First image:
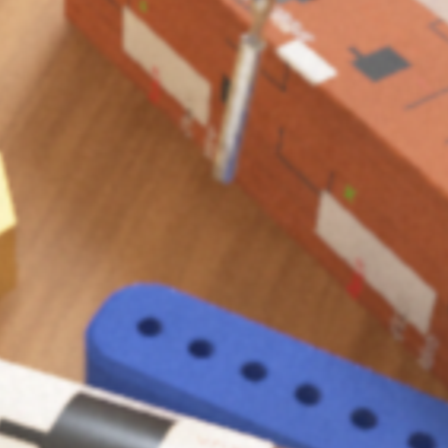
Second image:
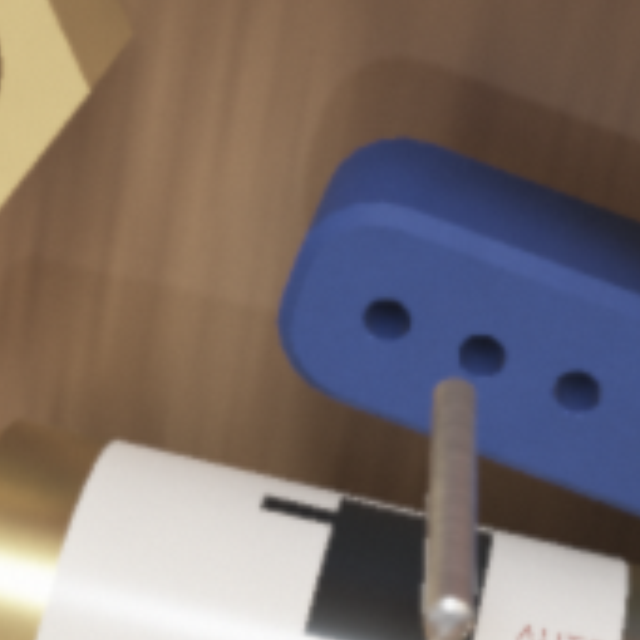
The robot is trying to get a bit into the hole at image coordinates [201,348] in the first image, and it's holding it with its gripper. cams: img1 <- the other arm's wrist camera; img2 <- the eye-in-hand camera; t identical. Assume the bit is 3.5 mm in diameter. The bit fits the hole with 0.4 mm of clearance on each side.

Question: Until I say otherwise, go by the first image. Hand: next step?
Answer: Tilt the bit's back end 5° left and 6° away from the camera, pivoting on its leading end. Move the bit 1.2 mm left and 10.6 mm toward the camera. Then slide it straight in.
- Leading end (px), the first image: [223, 175]
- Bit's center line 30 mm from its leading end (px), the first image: [255, 31]
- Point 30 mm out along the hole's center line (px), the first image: [211, 215]
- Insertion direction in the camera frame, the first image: [0.05, 0.69, 0.73]
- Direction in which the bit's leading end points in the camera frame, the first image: [-0.02, 0.60, 0.80]
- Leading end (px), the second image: [454, 394]
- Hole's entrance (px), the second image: [481, 356]
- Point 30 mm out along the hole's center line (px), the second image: [445, 522]
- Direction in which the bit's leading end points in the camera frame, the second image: [0.09, -0.49, 0.86]
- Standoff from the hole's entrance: 28.4 mm
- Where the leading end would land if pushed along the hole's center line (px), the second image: [489, 250]
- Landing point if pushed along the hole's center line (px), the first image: [212, 300]
